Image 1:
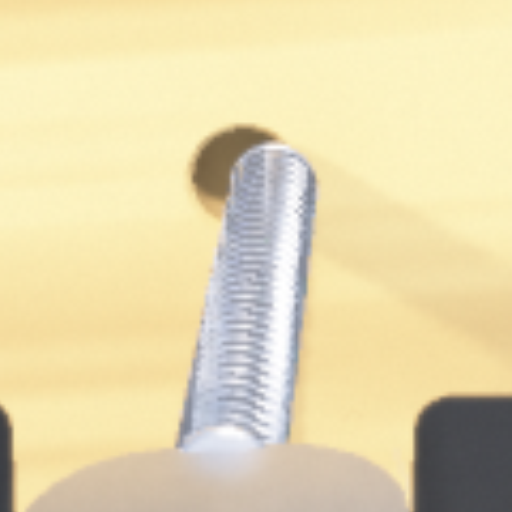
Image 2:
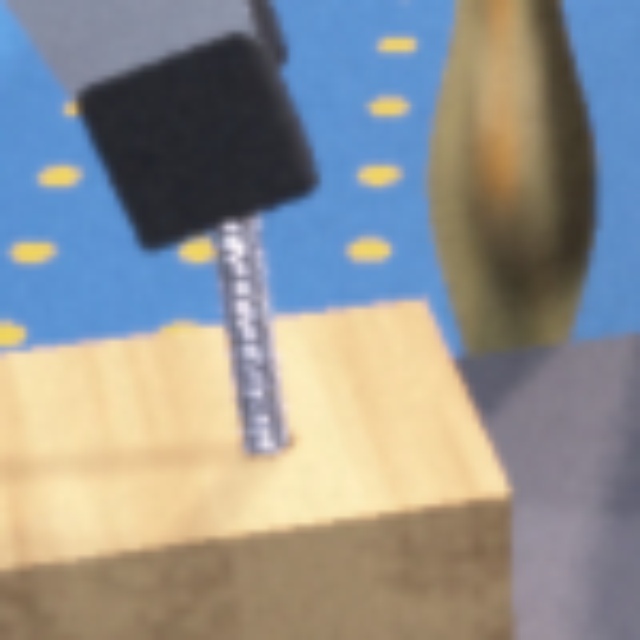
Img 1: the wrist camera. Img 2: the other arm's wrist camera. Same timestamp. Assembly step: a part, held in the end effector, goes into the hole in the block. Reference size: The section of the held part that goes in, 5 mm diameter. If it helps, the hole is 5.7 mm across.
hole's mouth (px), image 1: (243, 180)
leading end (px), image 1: (274, 183)
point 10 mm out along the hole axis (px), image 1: (246, 257)
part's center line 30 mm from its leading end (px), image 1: (224, 494)
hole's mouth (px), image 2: (264, 441)
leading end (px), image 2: (266, 446)
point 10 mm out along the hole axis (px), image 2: (257, 355)
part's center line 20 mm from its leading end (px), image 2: (239, 263)
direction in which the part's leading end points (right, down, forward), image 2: [0.07, 0.88, 0.48]
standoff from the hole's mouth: 0.04 cm
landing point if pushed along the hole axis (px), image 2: (266, 449)
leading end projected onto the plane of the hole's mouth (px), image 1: (274, 180)

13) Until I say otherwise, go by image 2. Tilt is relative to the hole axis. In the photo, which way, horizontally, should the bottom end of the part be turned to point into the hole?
Left

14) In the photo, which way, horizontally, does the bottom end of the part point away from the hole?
Right

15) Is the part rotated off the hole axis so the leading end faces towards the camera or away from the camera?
towards

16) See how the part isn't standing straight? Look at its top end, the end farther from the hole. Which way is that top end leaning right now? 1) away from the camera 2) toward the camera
1

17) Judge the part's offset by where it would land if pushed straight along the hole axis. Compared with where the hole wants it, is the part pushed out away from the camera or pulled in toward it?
Pulled in
